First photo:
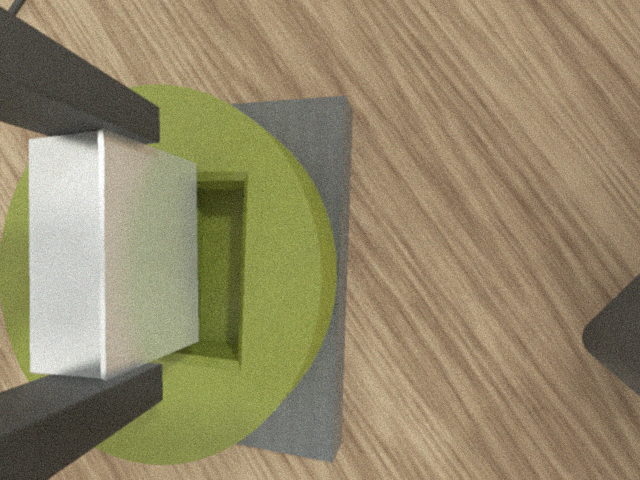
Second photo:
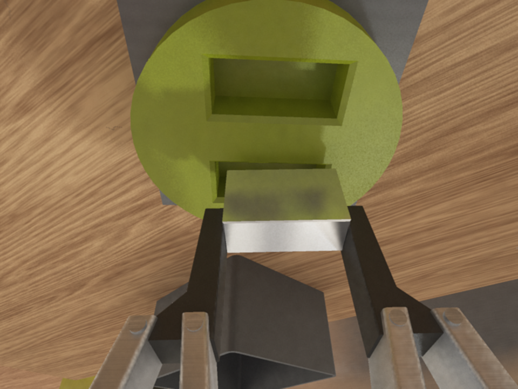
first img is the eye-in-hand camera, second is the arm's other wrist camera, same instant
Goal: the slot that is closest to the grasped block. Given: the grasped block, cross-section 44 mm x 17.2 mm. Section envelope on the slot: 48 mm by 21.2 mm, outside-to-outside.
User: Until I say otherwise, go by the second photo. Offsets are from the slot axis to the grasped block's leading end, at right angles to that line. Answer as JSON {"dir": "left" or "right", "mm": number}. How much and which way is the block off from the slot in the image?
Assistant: {"dir": "right", "mm": 5.0}
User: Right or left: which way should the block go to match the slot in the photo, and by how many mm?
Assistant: Left, 5.0 mm
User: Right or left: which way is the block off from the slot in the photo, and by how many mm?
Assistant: Right, 5.0 mm
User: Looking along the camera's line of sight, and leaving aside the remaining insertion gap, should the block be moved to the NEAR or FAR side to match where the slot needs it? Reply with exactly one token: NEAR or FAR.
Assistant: FAR
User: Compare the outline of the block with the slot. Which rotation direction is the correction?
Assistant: Clockwise
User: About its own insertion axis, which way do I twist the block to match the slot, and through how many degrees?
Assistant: Clockwise, through 3 degrees.
